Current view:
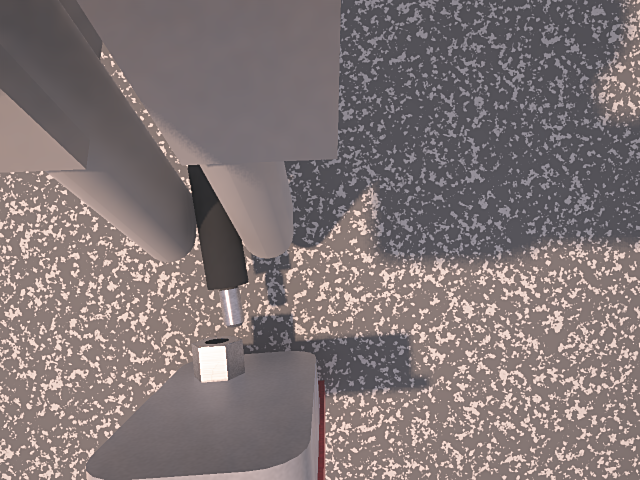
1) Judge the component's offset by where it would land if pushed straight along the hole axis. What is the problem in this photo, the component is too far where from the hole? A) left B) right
B
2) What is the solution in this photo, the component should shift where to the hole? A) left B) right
A
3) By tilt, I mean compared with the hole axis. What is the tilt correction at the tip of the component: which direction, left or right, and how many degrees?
Left, 4°
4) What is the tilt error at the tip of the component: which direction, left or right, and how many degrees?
Right, 4°
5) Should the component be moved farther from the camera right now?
No
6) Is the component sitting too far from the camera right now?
Yes
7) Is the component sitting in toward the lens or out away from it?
out
